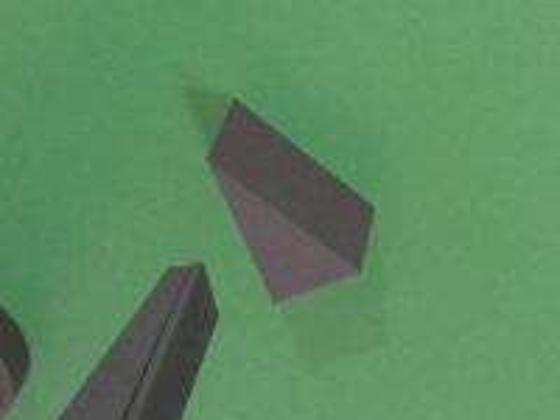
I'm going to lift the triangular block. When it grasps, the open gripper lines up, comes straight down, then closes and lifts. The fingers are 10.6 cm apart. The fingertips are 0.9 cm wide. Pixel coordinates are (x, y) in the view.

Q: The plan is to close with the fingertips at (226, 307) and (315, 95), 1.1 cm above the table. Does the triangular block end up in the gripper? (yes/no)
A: yes
